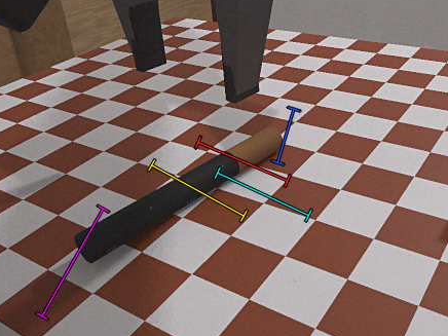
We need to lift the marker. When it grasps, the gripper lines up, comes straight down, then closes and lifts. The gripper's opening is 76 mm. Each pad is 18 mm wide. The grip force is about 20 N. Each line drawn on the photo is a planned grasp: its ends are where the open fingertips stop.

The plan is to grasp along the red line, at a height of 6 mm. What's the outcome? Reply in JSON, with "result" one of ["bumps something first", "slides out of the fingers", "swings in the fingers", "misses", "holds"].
{"result": "holds"}
